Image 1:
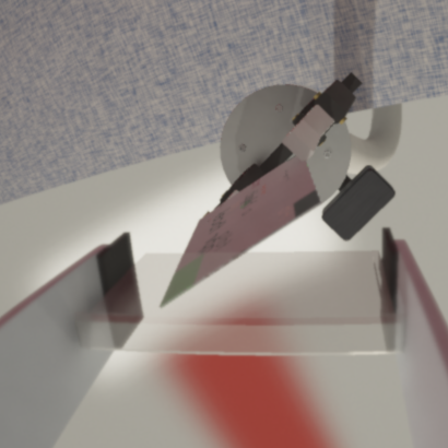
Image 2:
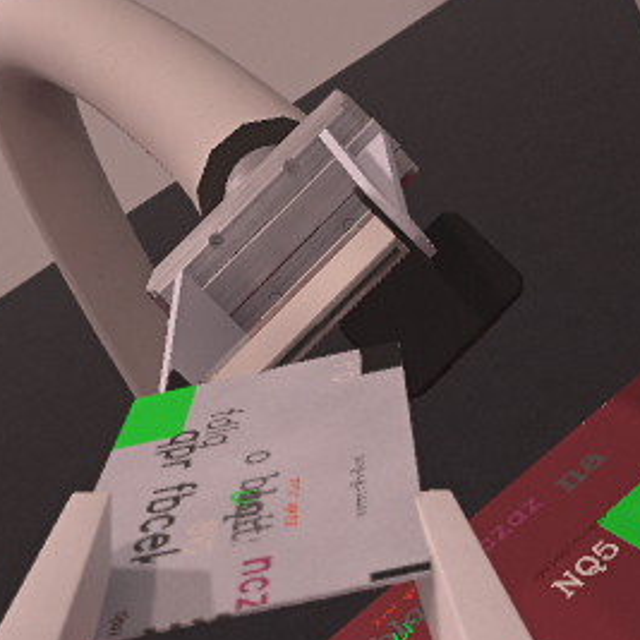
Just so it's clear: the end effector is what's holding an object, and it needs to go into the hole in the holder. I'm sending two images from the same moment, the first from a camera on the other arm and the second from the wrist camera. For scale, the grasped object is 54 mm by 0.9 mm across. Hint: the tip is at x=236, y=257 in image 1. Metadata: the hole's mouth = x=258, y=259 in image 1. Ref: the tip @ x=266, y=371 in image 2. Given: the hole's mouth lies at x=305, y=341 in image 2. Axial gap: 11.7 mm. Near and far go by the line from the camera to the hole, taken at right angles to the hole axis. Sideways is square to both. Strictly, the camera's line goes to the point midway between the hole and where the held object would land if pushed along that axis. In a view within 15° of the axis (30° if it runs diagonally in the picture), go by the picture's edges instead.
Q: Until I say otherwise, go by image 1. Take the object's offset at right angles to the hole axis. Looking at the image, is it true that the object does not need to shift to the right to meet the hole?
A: No
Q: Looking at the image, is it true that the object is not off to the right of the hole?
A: Yes
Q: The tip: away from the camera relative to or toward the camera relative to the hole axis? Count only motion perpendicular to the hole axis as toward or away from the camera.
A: away
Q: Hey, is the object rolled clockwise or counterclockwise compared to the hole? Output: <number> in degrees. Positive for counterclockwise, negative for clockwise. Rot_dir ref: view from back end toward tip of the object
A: -31
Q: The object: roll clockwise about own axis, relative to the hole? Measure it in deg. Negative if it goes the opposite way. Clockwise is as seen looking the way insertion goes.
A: 31
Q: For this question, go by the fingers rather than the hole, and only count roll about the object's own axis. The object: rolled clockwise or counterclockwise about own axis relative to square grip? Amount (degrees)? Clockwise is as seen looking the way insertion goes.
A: 14 deg counterclockwise
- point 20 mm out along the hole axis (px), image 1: x=268, y=234
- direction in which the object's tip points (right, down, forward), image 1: [0.13, 0.32, -0.94]
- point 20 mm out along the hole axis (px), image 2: x=310, y=367
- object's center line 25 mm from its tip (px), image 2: x=257, y=422
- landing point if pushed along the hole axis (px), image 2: x=265, y=356
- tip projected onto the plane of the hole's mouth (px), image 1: x=227, y=274
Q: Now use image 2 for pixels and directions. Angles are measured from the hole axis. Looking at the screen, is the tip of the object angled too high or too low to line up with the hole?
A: Too high
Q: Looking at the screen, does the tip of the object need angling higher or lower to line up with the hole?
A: Lower
